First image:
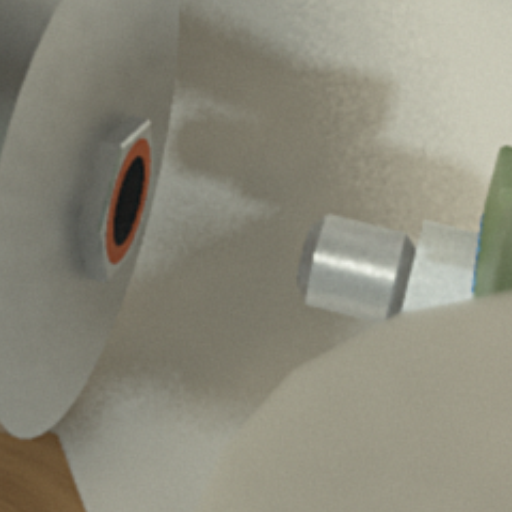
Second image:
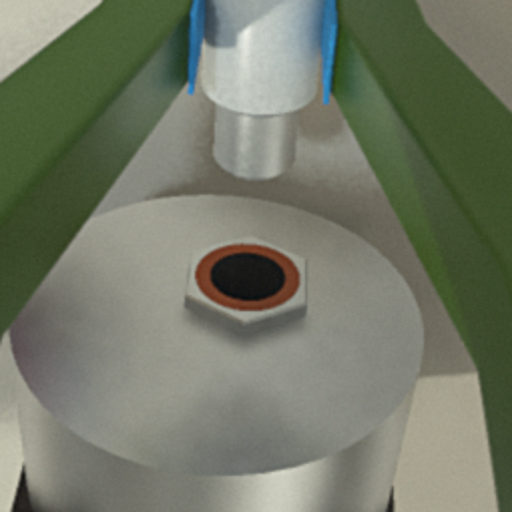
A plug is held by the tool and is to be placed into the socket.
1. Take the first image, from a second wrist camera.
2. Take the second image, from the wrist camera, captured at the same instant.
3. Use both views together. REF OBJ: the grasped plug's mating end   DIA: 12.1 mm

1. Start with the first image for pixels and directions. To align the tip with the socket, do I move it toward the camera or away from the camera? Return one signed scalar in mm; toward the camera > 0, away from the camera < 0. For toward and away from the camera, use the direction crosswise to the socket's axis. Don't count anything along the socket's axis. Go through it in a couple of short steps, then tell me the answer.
The first image: tip at (304, 256), socket at (128, 201)
The second image: tip at (253, 164), socket at (247, 276)
Let g be the gap along the axis, d the offset away from the first image's camera, and s the offset downward in the first image
s ≈ 1.5 mm
In the first image it looks 23.8 mm out along the axis: 0.96 g + 0.26 d = 23.8
In the second image it looks -0.3 mm across the axis (right is positive): 0.42 d + 0.91 s = -0.3
Solving: g = 25.9 mm, d = -4.0 mm
Answer: -4.0

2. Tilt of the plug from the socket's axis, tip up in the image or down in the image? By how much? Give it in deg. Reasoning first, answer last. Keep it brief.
Tip at (304, 256)
20 mm back along its center line: (454, 292)
If it were straight, that would be at (454, 292)
The difference has a component of 0.0 px up in the image
At about 7.73 px/mm, that's 0.0 / 7.73 = 0.0 mm
Its back end leans asin(0.0 / 20) = 0° that way
Answer: 0 degrees
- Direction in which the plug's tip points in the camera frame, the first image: [-0.97, -0.24, -0.04]
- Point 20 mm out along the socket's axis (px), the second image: (254, 179)
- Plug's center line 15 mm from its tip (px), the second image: (259, 78)
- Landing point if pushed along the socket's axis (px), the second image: (244, 292)
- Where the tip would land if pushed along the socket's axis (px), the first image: (118, 210)

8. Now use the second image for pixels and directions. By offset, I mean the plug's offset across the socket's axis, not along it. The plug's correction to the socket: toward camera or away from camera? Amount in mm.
Away from camera, 4.2 mm.

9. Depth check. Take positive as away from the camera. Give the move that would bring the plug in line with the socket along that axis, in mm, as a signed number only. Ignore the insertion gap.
+4.2
